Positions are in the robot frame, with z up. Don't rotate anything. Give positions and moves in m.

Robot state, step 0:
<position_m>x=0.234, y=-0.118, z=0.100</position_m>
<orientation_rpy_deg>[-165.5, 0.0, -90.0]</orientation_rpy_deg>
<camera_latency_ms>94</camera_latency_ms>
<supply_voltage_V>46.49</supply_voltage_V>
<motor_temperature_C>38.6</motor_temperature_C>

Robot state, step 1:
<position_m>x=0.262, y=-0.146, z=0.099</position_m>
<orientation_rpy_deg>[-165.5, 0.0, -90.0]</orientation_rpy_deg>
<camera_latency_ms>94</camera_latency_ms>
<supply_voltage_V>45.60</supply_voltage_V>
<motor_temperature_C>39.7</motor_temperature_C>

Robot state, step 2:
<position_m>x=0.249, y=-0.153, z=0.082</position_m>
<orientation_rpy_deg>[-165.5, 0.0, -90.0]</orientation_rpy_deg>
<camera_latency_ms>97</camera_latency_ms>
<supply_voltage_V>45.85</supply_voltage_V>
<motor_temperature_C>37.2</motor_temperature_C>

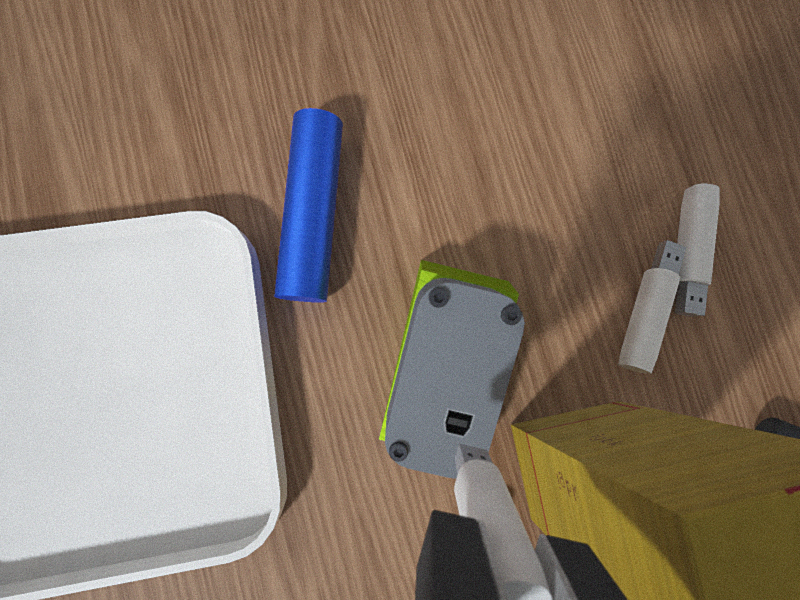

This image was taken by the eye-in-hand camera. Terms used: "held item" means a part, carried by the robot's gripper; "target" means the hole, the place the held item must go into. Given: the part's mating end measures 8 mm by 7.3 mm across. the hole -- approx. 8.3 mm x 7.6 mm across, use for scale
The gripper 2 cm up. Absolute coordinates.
x=0.249, y=-0.153, z=0.102
